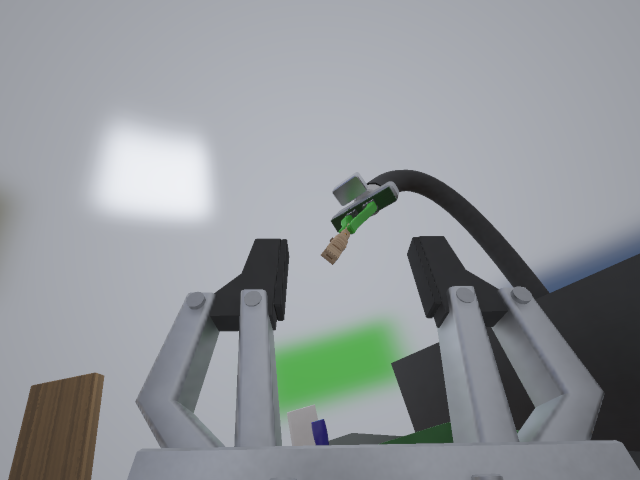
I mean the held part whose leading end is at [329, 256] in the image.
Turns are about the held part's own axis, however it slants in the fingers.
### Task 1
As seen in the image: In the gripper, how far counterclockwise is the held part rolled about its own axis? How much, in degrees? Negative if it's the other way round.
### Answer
21
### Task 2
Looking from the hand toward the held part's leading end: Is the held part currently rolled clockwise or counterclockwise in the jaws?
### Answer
Clockwise
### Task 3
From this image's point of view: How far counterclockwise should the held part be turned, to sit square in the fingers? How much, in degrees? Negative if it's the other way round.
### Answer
-21
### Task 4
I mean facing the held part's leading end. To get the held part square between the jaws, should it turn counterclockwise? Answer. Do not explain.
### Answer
No
